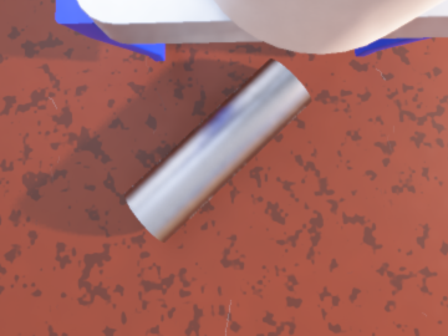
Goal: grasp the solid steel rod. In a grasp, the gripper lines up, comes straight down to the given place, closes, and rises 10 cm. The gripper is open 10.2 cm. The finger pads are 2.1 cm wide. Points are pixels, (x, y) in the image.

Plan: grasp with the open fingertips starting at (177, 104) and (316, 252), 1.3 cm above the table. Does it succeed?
Yes.
